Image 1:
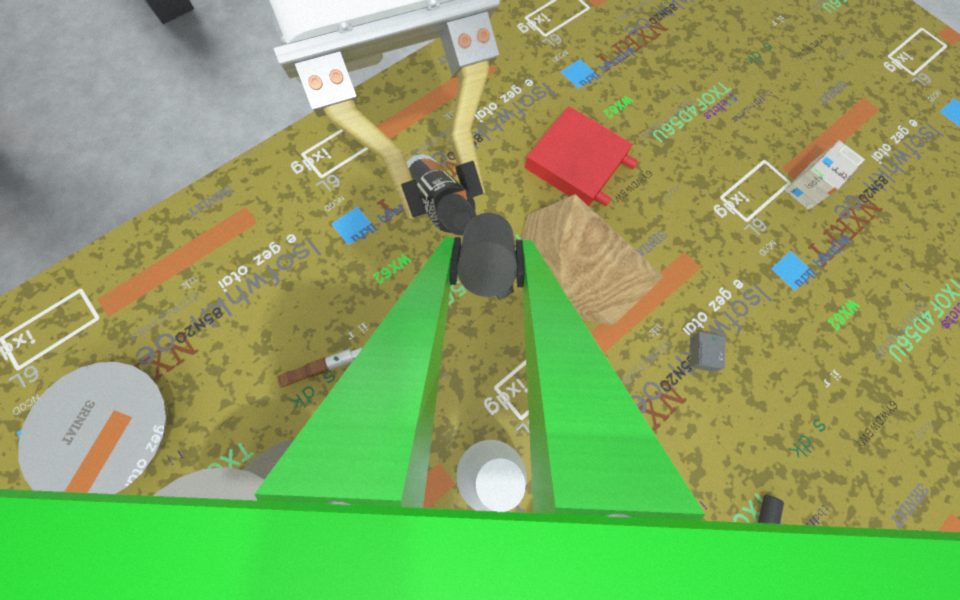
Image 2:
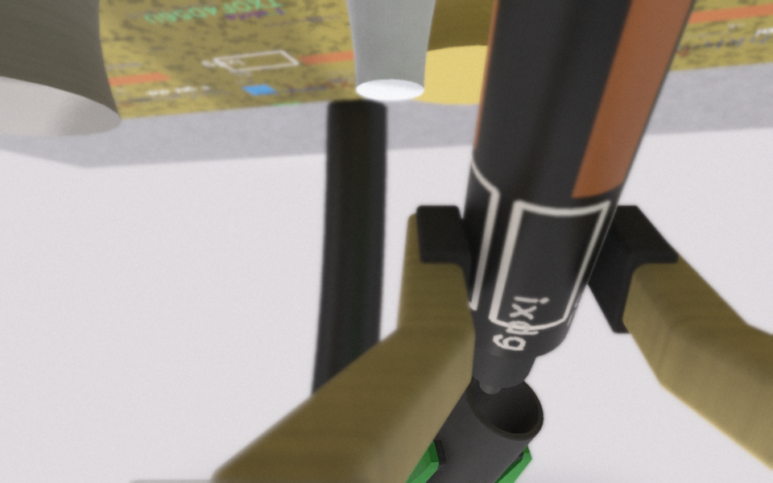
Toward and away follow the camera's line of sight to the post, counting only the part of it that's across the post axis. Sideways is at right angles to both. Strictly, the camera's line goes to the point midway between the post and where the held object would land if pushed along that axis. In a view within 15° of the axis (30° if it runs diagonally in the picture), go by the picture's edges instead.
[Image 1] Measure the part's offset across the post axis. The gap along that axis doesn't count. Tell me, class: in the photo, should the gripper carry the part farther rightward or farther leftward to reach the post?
It should carry it farther leftward.

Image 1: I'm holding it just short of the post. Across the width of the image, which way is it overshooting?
To the right.

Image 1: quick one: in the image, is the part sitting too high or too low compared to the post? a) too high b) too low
b

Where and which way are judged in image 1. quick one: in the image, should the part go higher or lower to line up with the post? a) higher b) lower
a

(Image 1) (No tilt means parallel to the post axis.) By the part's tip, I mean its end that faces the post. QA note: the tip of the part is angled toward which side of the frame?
Right

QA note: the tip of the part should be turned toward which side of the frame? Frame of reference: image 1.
Left

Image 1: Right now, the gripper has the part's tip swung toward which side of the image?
Right
